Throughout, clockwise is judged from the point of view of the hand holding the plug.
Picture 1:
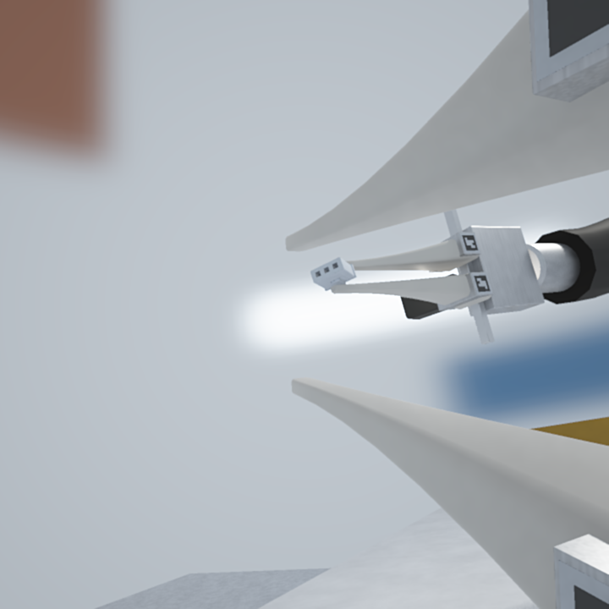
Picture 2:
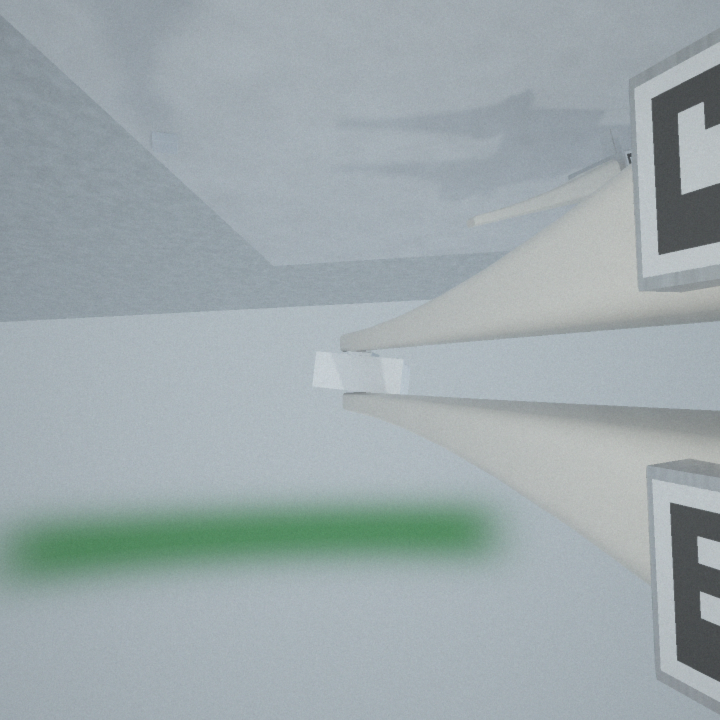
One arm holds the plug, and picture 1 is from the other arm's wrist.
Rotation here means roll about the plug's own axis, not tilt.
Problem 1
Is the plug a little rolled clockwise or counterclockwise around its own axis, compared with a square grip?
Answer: Clockwise
